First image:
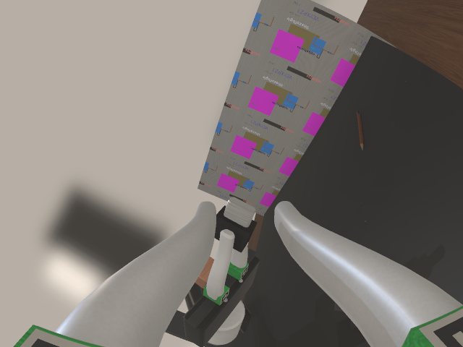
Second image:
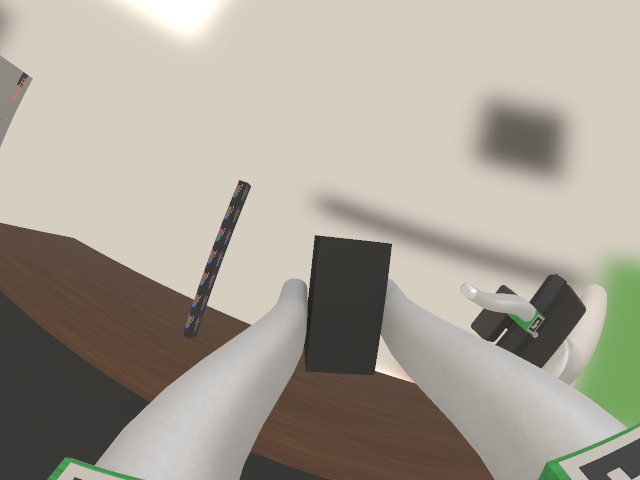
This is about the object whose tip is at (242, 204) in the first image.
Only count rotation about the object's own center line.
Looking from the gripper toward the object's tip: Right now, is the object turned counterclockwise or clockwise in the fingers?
clockwise
